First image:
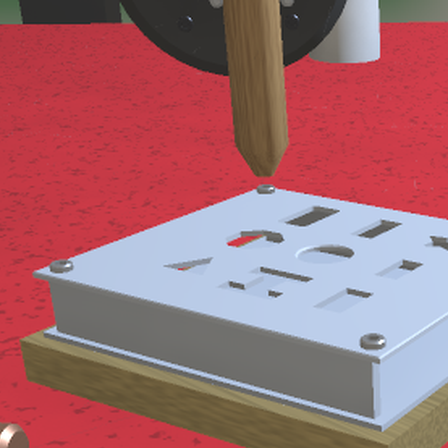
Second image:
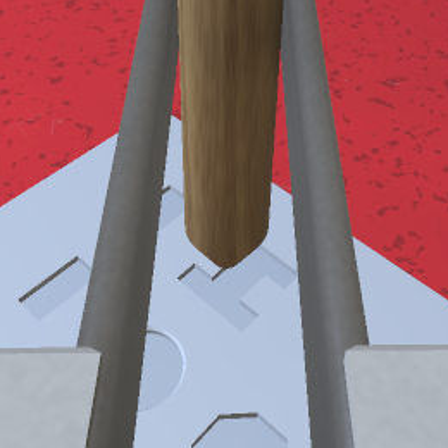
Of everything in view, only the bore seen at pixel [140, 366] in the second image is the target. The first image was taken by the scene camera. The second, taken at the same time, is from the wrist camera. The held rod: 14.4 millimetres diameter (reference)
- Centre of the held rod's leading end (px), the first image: (264, 174)
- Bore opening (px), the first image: (324, 253)
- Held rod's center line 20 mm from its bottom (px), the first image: (258, 101)
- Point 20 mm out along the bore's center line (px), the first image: (321, 187)
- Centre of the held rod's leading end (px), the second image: (226, 256)
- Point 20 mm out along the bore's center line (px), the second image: (134, 302)
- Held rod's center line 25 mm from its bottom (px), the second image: (228, 154)
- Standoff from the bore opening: 26.0 mm
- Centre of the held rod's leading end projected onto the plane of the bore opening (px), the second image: (224, 340)
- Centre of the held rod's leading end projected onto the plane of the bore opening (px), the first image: (271, 263)
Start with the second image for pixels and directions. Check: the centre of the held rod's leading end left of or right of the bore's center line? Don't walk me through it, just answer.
Right
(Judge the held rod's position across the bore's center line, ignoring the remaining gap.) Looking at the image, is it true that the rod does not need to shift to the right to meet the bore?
Yes
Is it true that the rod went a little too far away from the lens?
Yes
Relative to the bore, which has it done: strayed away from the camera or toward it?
away
